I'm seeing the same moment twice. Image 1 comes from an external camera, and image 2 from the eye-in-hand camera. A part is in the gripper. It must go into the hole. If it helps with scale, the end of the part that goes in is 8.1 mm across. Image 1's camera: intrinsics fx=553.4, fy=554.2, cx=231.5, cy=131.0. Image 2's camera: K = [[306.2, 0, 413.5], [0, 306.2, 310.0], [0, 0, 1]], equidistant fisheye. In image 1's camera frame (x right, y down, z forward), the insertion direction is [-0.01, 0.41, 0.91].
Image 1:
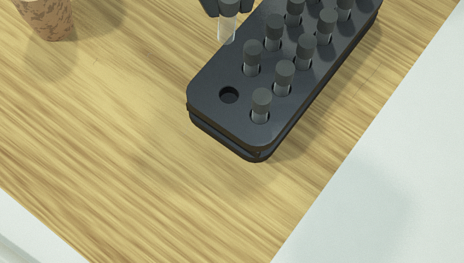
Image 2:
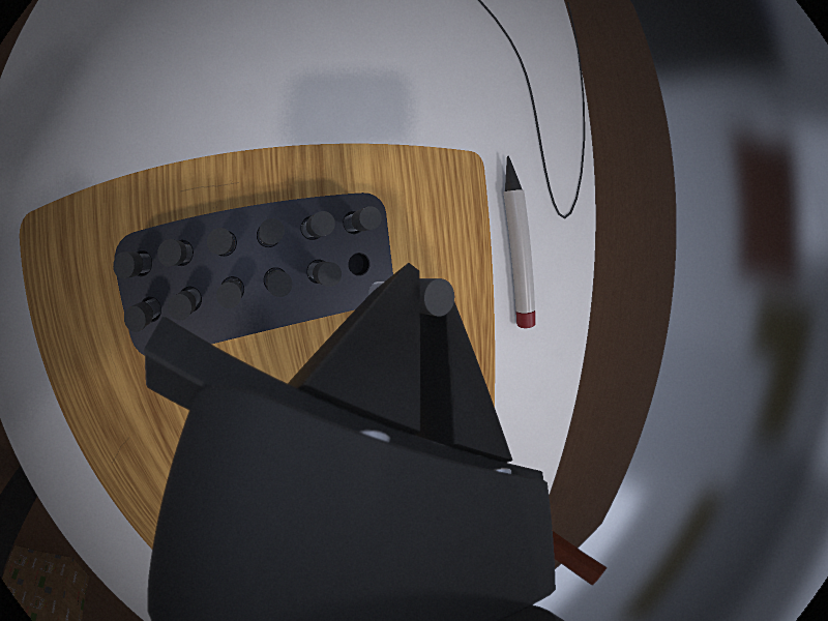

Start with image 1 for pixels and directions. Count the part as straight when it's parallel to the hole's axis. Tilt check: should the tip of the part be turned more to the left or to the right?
right
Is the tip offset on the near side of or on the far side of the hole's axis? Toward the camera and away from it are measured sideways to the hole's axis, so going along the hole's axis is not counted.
Far side
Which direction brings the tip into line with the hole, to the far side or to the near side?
Near side
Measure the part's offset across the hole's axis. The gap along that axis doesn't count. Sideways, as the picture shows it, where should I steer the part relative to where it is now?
Further right
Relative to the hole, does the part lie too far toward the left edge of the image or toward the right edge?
It lies too far toward the left edge.
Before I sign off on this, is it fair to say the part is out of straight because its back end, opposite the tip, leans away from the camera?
No
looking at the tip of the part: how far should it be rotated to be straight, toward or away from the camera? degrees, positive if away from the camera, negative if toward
-5°
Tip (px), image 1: (225, 37)
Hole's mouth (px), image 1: (228, 94)
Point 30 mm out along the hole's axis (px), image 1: (229, 65)
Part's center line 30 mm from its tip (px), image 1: (228, 3)
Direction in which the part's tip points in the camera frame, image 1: [-0.05, 0.33, 0.94]
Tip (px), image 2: (378, 292)
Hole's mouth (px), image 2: (359, 264)
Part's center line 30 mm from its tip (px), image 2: (424, 296)
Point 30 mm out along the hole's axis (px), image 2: (385, 267)
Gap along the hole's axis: 37 mm
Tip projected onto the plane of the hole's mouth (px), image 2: (346, 283)
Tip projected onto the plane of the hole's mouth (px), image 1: (225, 76)
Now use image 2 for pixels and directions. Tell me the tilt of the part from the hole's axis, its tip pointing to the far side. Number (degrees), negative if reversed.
-1
